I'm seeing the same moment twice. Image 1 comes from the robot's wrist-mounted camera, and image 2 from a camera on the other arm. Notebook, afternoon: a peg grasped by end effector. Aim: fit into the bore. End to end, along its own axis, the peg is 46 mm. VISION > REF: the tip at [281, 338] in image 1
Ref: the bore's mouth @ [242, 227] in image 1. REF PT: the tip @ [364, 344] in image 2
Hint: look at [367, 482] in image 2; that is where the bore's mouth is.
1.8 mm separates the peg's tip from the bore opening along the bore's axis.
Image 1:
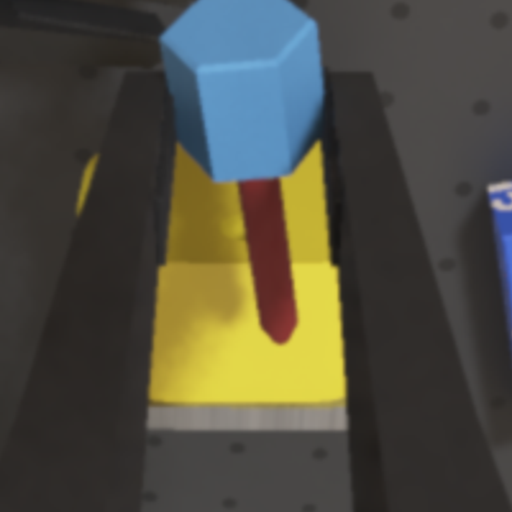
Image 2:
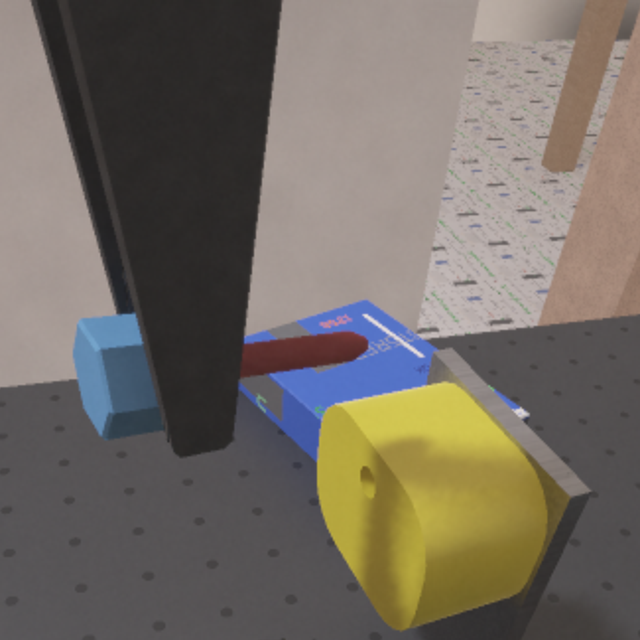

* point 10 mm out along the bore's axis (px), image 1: [242, 166]
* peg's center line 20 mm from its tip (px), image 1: [263, 215]
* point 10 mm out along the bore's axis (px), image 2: [319, 493]
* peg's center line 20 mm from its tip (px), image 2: [256, 359]
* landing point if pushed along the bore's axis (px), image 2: [374, 342]
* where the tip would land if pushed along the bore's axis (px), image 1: [281, 349]
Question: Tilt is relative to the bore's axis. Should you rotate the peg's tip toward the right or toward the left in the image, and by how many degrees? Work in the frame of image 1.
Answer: Toward the left, 7°
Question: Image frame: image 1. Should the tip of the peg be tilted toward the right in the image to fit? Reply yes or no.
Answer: no
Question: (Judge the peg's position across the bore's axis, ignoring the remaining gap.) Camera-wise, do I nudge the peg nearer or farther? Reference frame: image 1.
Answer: farther
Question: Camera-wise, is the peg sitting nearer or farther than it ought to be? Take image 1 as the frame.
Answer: nearer
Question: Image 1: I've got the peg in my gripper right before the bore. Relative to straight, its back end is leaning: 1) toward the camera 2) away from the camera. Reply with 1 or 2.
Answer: 1
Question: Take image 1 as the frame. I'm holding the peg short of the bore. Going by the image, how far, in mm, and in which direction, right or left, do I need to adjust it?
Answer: 5 mm, left
